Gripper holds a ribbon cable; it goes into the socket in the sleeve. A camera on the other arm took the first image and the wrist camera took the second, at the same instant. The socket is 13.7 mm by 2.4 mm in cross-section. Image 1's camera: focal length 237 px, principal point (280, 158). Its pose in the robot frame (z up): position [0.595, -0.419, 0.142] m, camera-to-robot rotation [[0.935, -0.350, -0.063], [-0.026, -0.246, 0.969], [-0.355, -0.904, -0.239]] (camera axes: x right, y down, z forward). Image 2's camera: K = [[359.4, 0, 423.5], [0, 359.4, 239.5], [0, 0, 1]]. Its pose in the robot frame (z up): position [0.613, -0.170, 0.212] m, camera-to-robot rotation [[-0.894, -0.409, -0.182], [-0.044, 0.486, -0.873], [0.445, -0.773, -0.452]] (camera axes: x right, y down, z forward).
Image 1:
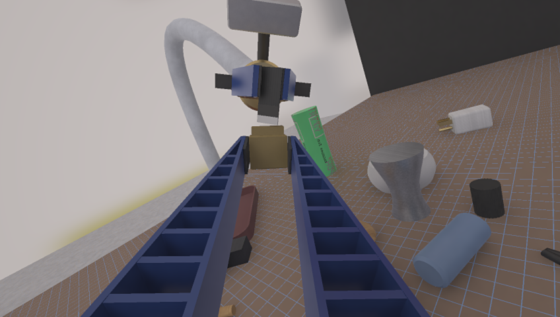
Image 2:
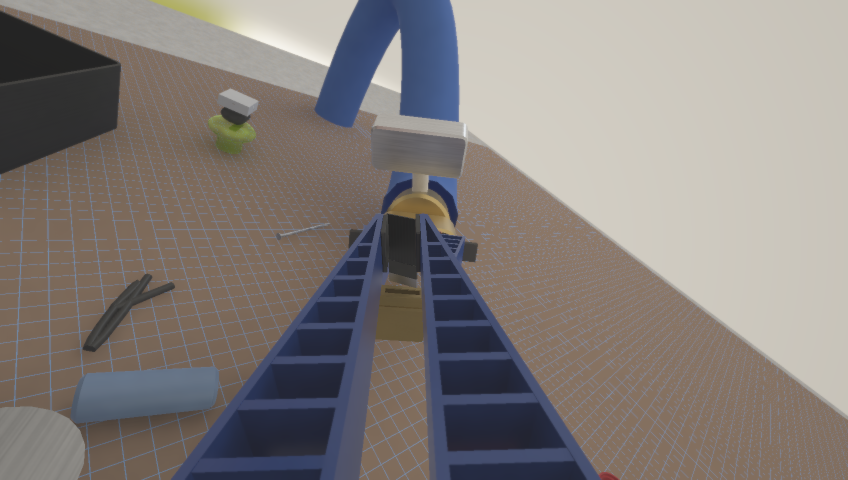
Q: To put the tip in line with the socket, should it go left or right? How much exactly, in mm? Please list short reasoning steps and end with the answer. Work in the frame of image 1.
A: Tip at (267, 123), socket at (267, 125)
Gap along the axis ≈ 1.4 mm
Pushed straight in, it lands at (267, 126)
Its miss has a component of 0.1 px right
Scale that way ≈ 1.79 px/mm
Offset = 0.1 / 1.79 = 0.1 mm
So: Left, 0.1 mm
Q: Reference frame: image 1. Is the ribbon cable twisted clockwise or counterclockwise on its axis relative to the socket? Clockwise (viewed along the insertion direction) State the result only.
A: Clockwise
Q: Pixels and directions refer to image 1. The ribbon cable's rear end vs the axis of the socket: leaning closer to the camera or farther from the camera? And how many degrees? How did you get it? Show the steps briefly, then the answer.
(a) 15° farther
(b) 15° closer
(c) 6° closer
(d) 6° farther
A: If it were straight, the ribbon cable would be seen about 88° from end-on
It's seen about 82° from end-on
Its rear end leans 88 - 82 = 6° closer to the camera, so its tip points farther from the camera
So: c
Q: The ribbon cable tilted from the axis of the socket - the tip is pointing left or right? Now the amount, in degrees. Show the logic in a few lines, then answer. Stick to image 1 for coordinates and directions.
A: Tip at (267, 123)
20 mm back along its center line: (270, 85)
If it were straight, that would be at (265, 85)
The difference has a component of 4.4 px right
At about 1.87 px/mm, that's 4.4 / 1.87 = 2.4 mm
Its rear end leans asin(2.4 / 20) = 7° that way, so its tip points left
So: Left, 7°
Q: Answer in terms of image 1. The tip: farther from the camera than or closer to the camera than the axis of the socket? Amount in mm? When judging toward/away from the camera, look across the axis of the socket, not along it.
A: Closer, 2.9 mm
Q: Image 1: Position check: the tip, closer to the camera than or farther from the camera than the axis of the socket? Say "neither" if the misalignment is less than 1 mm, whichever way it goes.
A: Closer
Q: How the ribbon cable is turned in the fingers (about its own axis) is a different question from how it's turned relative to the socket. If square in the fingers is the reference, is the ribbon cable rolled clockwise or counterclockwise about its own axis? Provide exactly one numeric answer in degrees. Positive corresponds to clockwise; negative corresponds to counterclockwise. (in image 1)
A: 27
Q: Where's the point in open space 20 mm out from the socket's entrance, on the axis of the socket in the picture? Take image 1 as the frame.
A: (265, 89)
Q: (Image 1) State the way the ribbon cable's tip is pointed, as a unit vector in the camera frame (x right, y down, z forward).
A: [-0.10, 0.96, 0.27]
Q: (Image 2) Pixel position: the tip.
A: (403, 283)
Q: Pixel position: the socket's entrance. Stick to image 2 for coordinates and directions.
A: (402, 291)
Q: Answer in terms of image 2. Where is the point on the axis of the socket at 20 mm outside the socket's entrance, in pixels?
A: (407, 250)
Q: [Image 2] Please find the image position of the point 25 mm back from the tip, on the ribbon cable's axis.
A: (401, 227)
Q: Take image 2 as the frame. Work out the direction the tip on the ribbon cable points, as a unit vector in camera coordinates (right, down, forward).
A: [-0.01, 0.89, 0.46]
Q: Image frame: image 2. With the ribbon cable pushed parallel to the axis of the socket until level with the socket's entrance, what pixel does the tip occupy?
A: (403, 286)
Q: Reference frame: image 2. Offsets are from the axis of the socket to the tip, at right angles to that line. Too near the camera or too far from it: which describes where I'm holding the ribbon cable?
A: Too far from it.
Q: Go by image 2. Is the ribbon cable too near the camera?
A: No
